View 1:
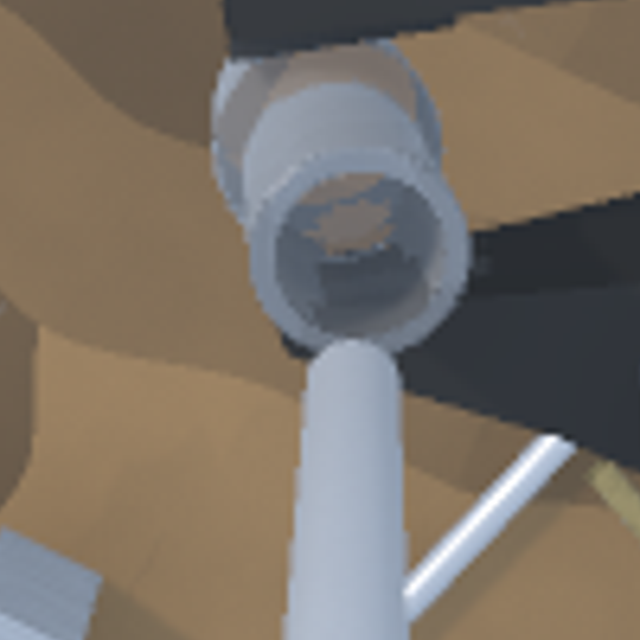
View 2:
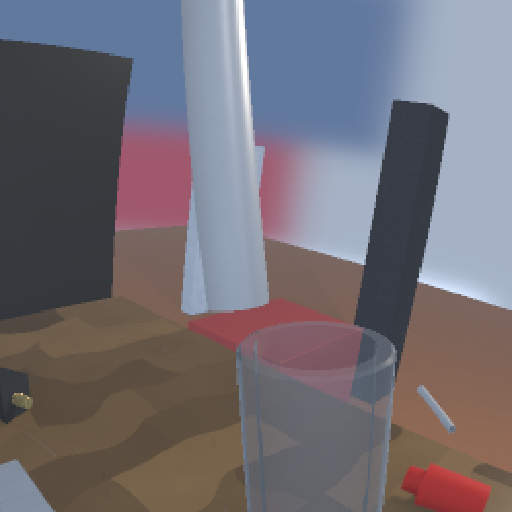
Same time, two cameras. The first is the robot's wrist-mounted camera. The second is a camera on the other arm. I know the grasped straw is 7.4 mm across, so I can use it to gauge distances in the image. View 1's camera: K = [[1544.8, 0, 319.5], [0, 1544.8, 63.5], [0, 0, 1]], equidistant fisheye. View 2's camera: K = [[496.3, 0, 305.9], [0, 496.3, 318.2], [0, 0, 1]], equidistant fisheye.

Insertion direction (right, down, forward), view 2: [0.00, 0.95, 0.31]

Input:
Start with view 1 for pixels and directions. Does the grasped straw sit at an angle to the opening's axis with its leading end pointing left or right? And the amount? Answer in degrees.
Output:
6° right
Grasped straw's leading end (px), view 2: (238, 304)
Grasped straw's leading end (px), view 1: (352, 381)

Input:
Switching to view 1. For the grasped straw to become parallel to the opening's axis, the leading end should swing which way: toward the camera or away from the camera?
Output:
Away

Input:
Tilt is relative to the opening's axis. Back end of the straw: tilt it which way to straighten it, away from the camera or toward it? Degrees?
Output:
Toward the camera, 5°
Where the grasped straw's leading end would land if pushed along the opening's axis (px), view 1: (349, 365)
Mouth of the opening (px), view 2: (316, 345)
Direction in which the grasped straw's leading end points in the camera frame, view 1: [0.03, -0.25, 0.97]
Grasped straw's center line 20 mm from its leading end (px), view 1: (349, 511)
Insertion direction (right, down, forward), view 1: [-0.06, -0.15, 0.99]
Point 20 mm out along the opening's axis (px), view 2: (316, 164)

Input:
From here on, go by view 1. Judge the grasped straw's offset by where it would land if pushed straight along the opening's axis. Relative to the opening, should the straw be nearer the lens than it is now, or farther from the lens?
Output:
Nearer
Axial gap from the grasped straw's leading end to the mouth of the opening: 4 mm
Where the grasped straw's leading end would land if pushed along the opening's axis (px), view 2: (239, 336)
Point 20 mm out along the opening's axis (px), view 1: (384, 335)
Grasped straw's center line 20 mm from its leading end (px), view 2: (221, 132)
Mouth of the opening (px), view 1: (360, 256)

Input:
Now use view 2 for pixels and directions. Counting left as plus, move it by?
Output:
-9 mm

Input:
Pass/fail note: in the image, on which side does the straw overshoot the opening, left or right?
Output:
Left
